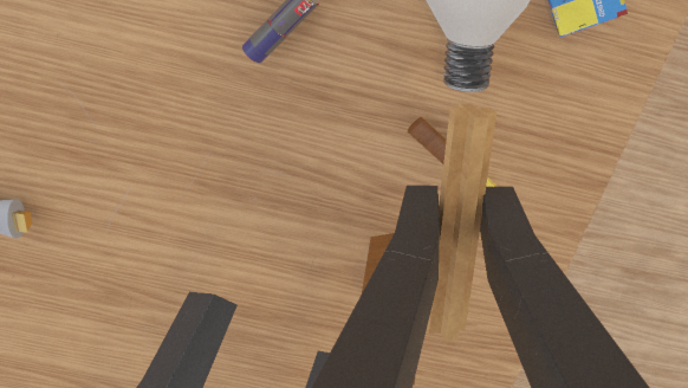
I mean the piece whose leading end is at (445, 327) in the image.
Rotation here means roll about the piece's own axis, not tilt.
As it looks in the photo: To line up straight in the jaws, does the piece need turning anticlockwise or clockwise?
Clockwise

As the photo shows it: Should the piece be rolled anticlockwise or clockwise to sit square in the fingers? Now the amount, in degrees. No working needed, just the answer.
17° clockwise

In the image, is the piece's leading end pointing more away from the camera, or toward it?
Away

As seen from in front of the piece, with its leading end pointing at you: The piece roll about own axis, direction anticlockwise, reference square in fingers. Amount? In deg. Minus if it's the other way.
-17

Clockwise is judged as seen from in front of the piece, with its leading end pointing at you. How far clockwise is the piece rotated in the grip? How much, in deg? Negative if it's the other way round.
17
